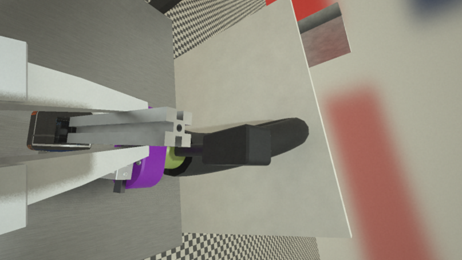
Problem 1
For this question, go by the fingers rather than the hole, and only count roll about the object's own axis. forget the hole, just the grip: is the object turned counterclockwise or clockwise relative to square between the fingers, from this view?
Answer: clockwise
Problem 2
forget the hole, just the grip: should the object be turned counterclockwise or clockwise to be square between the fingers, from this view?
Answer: counterclockwise
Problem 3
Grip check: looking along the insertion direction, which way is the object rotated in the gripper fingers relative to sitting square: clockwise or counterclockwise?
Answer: Clockwise
